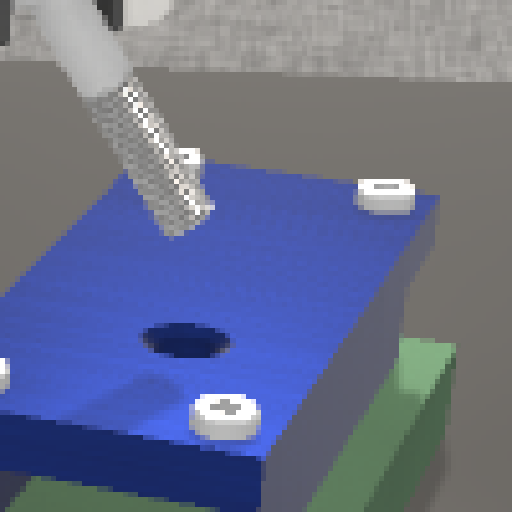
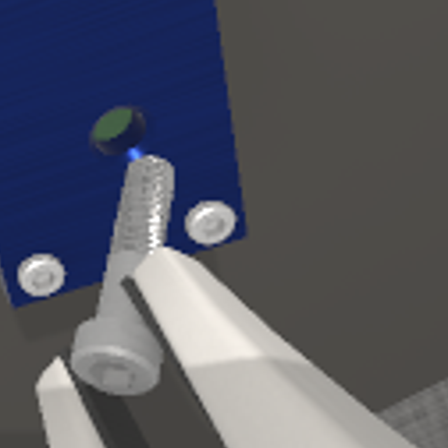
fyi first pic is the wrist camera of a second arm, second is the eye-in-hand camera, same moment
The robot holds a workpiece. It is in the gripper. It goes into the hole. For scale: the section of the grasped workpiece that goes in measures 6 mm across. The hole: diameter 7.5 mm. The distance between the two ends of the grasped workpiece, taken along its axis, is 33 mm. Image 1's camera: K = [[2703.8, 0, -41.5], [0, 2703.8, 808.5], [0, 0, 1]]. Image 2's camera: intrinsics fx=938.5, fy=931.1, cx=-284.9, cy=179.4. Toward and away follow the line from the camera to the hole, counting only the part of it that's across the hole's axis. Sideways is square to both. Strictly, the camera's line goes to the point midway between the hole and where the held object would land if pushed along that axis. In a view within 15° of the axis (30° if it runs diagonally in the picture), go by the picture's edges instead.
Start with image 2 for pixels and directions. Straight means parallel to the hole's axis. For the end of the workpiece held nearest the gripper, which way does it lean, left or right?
left
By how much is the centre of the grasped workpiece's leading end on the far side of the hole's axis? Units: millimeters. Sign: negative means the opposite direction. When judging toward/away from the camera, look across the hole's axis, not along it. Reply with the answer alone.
-1.4
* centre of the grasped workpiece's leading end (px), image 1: [188, 220]
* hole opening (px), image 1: [186, 340]
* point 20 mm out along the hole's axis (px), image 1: [200, 154]
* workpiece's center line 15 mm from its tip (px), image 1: [115, 97]
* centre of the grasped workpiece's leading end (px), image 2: [151, 171]
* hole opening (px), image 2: [122, 135]
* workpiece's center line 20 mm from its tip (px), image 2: [129, 286]
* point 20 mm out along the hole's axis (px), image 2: [185, 202]
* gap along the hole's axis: 12.6 mm
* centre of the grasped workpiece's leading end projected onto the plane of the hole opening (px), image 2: [114, 131]
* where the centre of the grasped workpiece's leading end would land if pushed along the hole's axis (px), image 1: [179, 335]
